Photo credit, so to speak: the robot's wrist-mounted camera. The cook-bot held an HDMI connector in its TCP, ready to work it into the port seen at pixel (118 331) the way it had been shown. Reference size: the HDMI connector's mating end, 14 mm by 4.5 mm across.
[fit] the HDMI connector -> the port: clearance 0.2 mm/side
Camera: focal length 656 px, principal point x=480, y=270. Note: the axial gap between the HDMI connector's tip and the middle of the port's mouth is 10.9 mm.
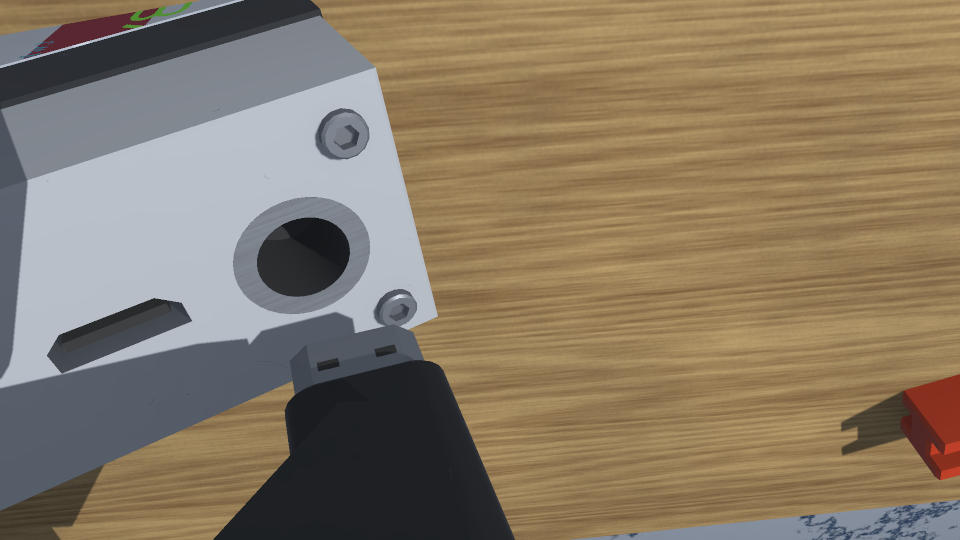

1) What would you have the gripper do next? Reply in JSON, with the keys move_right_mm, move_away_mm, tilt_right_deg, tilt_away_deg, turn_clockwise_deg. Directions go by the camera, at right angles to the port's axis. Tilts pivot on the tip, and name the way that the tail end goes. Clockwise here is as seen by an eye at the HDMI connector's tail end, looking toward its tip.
{"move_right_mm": -23.1, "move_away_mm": -2.8, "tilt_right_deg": 7, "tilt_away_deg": 1, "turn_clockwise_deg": -8}
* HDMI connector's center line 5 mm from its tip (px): x=361, y=377
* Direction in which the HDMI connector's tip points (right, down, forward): [-0.32, -0.55, 0.77]
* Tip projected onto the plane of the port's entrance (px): x=326, y=294
